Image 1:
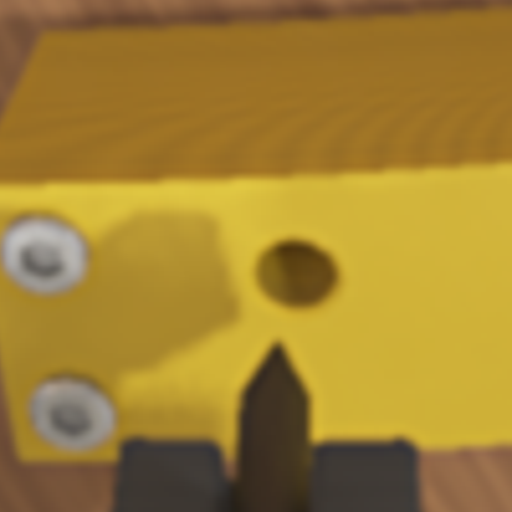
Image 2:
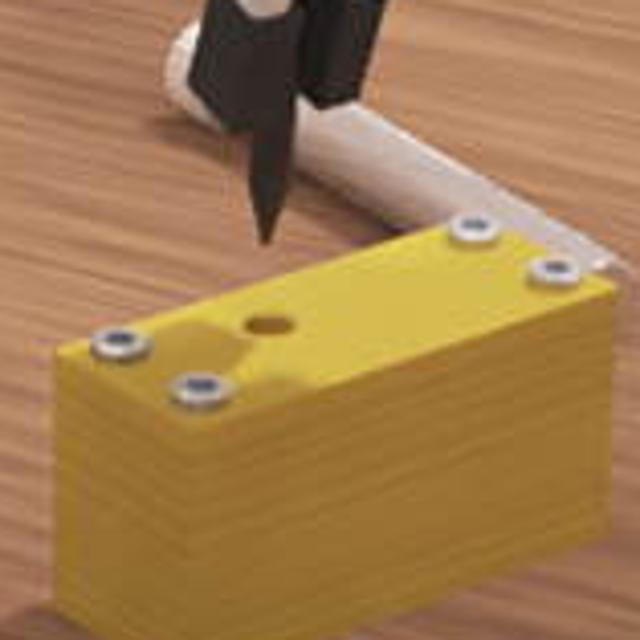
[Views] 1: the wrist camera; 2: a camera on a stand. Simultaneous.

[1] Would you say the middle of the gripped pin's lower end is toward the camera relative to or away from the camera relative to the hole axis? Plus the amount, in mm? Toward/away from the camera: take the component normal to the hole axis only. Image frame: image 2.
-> 0.5 mm toward
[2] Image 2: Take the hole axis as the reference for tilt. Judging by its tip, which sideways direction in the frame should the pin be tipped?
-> Right
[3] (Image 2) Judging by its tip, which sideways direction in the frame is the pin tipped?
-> Left
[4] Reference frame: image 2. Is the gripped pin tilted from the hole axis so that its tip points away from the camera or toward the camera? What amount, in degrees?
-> 1° away
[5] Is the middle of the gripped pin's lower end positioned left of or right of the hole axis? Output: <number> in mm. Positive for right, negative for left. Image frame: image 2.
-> -0.6
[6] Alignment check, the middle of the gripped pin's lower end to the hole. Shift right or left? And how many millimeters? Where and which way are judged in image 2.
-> 0.6 mm right
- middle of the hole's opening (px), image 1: (295, 278)
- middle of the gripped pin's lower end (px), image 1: (277, 343)
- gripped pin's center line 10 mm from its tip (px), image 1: (274, 418)
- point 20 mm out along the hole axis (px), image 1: (281, 413)
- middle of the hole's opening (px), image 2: (268, 322)
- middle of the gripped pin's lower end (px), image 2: (265, 245)
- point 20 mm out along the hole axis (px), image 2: (272, 168)
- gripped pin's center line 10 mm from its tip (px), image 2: (270, 168)
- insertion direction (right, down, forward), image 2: [-0.06, 0.89, 0.44]
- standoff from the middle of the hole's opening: 10.2 mm
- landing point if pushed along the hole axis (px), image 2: (263, 323)
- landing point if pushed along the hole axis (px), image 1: (285, 278)
